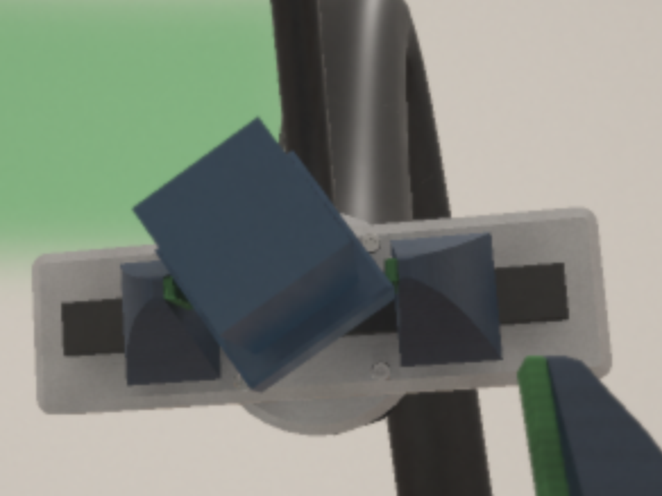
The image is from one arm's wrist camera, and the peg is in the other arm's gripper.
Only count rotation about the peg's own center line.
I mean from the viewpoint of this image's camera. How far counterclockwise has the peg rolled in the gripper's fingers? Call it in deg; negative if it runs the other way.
+31

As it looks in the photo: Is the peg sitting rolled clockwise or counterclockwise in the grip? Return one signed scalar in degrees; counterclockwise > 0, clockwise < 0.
+31

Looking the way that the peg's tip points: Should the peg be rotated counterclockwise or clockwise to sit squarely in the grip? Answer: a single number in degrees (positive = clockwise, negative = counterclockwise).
-31

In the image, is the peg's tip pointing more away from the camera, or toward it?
toward
